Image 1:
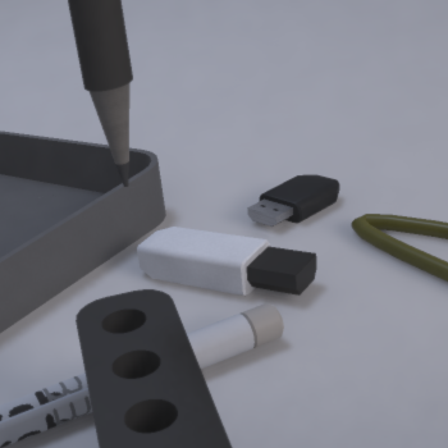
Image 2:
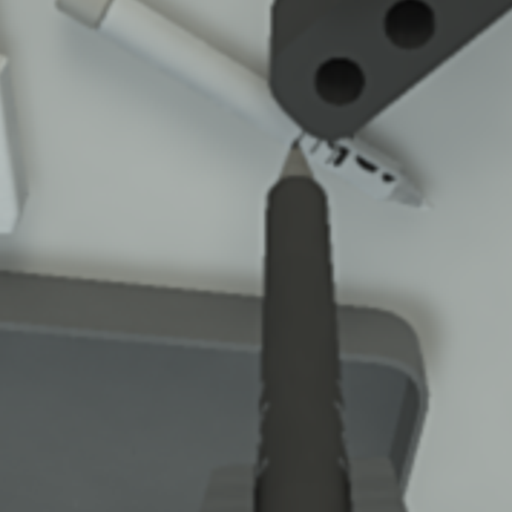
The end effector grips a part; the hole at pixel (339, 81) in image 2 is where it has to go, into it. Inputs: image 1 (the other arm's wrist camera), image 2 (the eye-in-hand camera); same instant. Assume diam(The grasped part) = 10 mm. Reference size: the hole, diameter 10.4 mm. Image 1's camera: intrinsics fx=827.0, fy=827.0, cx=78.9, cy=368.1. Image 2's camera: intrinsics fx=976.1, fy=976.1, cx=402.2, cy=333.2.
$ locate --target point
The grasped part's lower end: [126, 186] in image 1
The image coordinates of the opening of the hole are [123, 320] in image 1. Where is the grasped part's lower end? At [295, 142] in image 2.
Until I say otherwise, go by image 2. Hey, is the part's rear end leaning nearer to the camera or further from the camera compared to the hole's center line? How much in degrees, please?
0 deg
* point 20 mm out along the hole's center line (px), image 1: [108, 242]
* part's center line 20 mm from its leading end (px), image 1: [110, 93]
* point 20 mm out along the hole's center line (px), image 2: [344, 123]
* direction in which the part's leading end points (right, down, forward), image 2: [-0.10, -0.60, 0.80]
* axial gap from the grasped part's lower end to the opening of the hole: 28.9 mm
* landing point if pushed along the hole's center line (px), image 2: [294, 79]
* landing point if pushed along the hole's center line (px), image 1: [146, 301]
